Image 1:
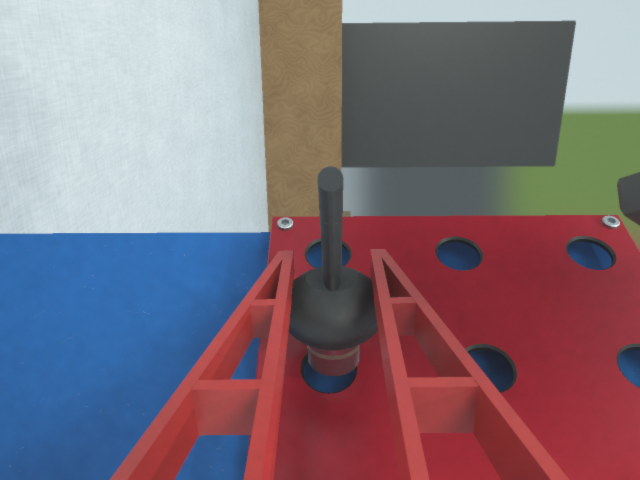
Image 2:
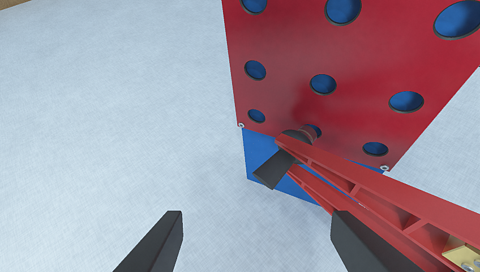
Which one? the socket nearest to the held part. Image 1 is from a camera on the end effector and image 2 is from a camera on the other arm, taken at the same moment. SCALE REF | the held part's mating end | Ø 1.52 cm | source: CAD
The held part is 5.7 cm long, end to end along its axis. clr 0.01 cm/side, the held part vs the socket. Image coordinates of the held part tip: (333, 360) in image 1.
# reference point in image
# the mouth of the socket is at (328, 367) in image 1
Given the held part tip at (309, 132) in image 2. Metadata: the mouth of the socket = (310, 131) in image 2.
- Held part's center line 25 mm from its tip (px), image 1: (332, 287)
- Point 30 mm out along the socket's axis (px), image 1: (328, 305)
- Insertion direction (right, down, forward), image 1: [0.01, 0.72, 0.70]
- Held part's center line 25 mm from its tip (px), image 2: (289, 152)
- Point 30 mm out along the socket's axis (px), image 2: (300, 161)
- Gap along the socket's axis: 2.5 mm
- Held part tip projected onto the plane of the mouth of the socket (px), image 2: (309, 130)
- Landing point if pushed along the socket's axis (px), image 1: (333, 364)
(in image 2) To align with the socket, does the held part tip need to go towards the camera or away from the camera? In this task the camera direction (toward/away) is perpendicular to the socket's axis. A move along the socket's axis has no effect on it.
Away
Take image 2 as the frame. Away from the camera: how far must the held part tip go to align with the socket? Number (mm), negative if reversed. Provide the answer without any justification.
+1.4
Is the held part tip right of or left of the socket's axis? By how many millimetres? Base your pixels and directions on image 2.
1.2 mm left
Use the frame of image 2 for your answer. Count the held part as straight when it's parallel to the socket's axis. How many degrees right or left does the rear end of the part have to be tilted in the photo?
19° right.
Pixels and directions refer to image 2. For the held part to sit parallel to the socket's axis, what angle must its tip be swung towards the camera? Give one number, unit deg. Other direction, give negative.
-2
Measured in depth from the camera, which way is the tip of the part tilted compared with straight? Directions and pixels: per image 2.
Toward the camera
